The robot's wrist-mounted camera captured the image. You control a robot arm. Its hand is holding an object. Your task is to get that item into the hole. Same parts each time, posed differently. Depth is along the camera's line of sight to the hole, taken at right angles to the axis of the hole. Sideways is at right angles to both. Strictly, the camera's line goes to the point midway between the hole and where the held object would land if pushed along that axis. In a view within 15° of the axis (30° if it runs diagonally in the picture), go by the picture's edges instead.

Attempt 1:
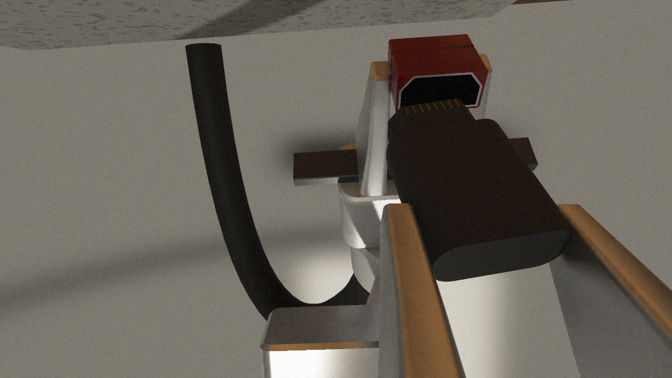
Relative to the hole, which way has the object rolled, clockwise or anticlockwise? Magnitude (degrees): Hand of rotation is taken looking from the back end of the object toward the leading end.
Anticlockwise, 1 deg

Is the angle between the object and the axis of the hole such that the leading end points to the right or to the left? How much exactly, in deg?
Left, 6 deg

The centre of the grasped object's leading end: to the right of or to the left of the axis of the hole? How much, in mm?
Left, 5.7 mm

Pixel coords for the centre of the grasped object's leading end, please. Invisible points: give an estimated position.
x=427, y=117

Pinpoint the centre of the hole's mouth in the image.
x=440, y=92

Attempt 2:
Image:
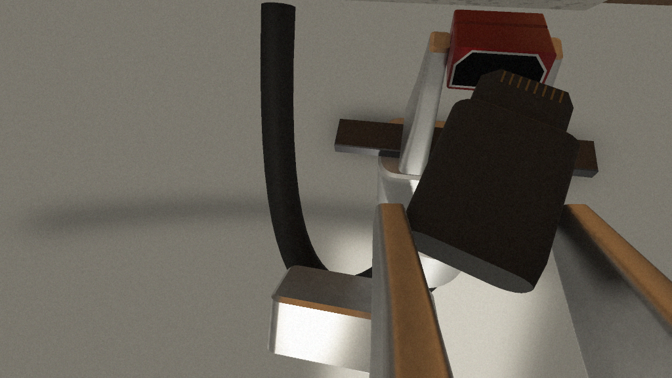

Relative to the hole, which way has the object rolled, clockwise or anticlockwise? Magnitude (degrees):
Clockwise, 7 deg

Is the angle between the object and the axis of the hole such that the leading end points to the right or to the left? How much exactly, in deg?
Right, 22 deg

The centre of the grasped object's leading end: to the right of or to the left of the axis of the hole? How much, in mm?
Right, 5.4 mm

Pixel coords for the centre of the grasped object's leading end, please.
x=525, y=92

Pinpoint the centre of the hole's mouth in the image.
x=498, y=71

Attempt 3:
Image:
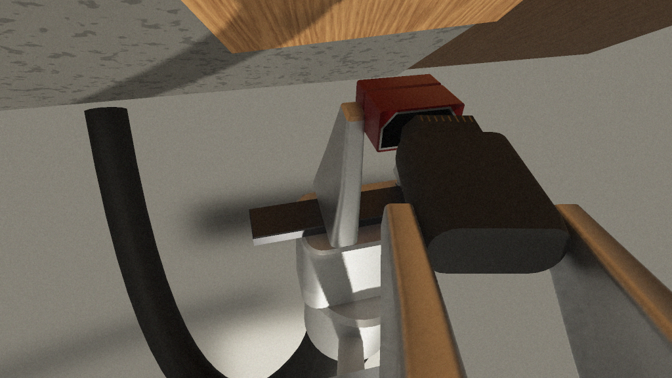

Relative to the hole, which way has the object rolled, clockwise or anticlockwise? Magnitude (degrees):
0 deg

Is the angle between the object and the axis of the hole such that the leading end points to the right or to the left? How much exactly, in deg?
Right, 10 deg

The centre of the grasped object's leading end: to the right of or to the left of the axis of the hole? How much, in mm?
Right, 3.8 mm

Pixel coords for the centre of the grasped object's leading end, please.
x=440, y=130

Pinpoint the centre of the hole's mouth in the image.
x=420, y=128

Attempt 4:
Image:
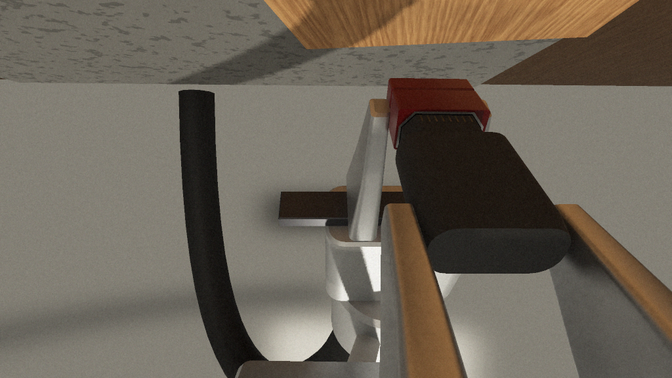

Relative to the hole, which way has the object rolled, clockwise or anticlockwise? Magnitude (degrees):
0 deg

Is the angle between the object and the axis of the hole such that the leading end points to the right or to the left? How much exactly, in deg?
0 deg

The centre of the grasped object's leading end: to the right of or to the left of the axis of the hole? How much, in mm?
0.0 mm

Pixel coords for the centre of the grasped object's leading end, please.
x=440, y=130

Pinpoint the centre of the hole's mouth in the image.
x=440, y=130

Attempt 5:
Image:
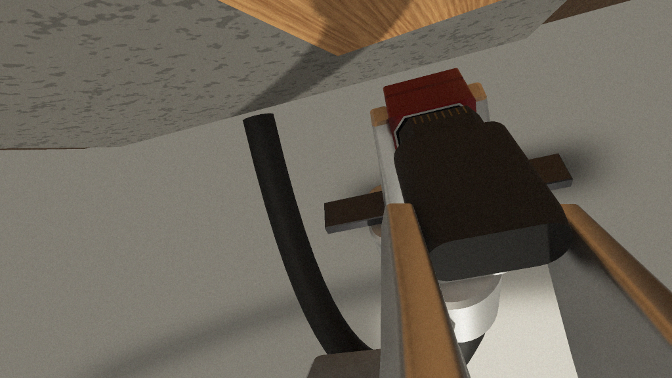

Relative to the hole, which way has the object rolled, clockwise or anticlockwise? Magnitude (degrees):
Clockwise, 3 deg

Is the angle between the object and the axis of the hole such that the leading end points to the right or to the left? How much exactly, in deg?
Left, 2 deg

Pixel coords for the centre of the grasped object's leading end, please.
x=438, y=126

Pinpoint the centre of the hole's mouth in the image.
x=433, y=126

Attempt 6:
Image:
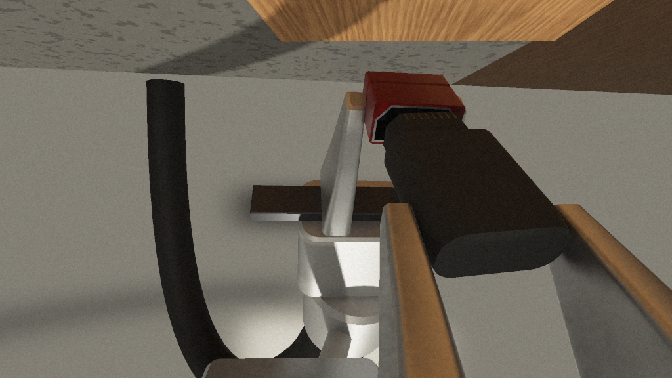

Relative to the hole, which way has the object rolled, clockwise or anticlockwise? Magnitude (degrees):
Anticlockwise, 2 deg

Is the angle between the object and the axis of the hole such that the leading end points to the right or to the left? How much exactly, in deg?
Left, 4 deg

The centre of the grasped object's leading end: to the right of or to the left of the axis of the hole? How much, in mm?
Right, 1.5 mm

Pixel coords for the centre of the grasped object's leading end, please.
x=423, y=127

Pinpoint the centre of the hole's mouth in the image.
x=416, y=125

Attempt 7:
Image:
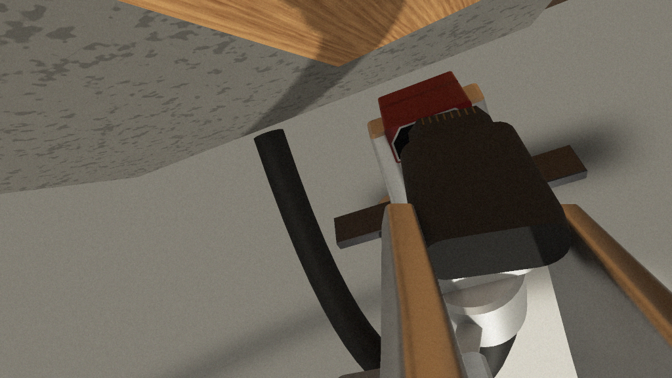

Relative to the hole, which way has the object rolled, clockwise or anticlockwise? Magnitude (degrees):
Clockwise, 6 deg

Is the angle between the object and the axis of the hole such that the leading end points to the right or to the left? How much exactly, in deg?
Right, 3 deg

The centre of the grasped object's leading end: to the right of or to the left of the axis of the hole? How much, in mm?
Right, 5.1 mm

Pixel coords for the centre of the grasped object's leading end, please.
x=448, y=127

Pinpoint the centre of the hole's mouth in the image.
x=431, y=133

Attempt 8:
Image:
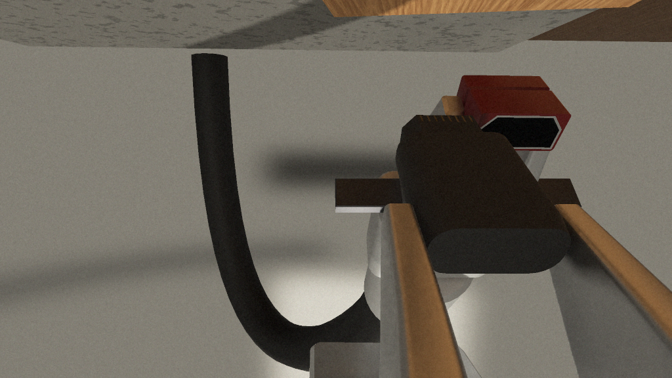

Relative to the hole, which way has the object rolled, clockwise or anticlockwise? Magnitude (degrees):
0 deg

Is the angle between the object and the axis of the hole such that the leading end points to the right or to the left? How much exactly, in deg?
Left, 3 deg

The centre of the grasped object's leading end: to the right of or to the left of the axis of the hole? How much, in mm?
Left, 19.1 mm

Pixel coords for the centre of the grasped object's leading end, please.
x=440, y=130

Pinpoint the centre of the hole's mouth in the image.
x=518, y=132
